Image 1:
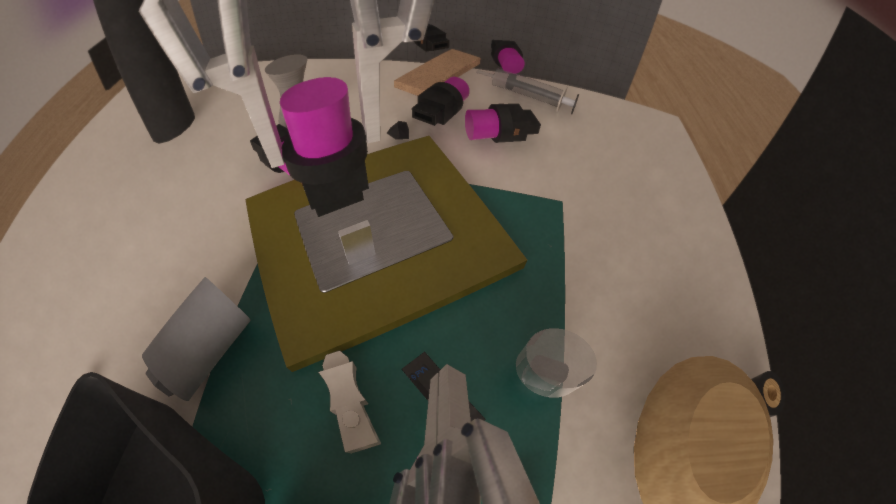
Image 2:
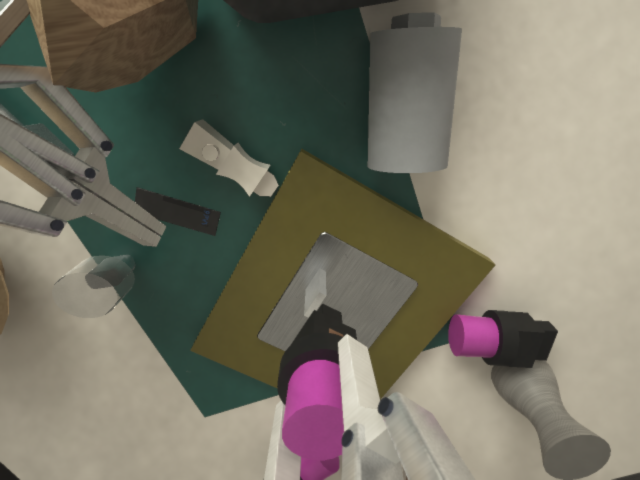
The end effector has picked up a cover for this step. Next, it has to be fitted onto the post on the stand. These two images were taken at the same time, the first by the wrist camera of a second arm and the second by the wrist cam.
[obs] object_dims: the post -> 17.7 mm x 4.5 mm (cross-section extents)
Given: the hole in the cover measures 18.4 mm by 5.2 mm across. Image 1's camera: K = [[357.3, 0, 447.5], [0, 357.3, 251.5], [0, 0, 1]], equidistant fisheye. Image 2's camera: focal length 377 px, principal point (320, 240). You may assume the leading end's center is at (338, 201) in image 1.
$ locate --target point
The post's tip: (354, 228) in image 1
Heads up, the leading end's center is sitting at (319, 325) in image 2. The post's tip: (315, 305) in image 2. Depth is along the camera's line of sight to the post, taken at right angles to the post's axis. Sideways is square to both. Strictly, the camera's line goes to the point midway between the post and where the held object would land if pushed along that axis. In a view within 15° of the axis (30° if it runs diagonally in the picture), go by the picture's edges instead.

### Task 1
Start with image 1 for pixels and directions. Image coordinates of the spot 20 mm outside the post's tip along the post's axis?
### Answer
(348, 204)

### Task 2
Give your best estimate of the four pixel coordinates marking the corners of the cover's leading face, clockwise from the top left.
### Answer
(312, 202), (357, 186), (364, 200), (318, 217)

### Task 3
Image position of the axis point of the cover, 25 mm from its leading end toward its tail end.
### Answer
(328, 164)

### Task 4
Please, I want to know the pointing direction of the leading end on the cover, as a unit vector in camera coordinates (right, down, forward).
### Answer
[-0.06, 0.56, 0.82]

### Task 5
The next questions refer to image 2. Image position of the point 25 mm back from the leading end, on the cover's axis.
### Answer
(319, 360)

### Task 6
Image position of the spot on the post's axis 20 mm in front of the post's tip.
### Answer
(314, 327)

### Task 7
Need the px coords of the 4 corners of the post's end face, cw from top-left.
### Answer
(319, 292), (326, 295), (310, 318), (303, 315)

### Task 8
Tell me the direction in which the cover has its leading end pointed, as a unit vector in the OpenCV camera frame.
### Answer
[0.00, -0.39, 0.92]

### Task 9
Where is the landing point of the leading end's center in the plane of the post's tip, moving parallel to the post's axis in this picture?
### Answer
(319, 299)

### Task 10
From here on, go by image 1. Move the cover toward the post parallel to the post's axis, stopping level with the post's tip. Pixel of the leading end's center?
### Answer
(345, 230)

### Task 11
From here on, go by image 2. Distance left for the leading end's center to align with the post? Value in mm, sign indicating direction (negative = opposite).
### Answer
2.7

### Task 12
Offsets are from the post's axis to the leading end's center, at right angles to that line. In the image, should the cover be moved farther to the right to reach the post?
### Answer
No

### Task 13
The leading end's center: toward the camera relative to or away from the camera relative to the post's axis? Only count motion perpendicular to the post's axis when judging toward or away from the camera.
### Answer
toward

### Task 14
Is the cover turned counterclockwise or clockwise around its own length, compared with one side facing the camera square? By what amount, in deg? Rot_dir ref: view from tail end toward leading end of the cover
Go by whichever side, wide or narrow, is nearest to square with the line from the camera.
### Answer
30° clockwise

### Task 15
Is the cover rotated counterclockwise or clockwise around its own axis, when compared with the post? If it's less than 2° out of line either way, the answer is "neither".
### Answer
neither

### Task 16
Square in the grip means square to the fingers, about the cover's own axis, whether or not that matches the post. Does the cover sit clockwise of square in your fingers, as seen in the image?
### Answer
No

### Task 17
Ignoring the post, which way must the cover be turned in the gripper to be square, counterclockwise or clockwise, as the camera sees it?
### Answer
It must be turned clockwise in the gripper.
